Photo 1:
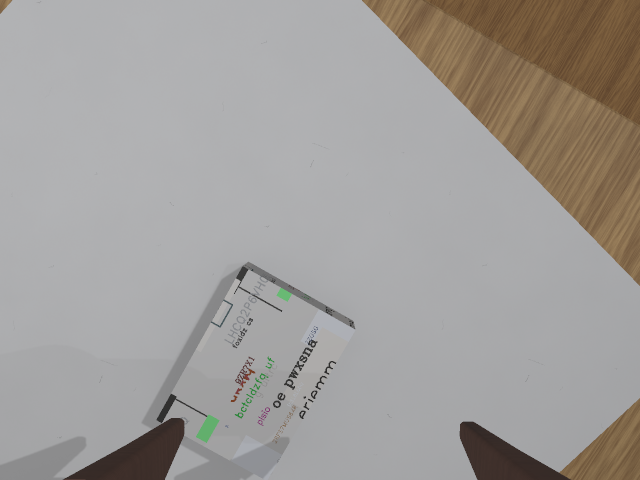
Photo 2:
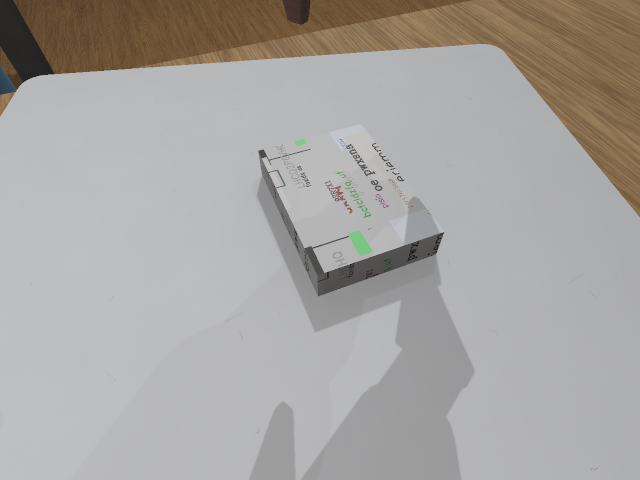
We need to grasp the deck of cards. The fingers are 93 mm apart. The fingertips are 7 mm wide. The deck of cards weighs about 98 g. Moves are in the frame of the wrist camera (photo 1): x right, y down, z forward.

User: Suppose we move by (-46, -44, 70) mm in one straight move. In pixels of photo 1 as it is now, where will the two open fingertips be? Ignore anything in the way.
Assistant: (133, 279) and (323, 281)

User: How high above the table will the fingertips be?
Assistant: 33 mm

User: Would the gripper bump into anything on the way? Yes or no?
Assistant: No
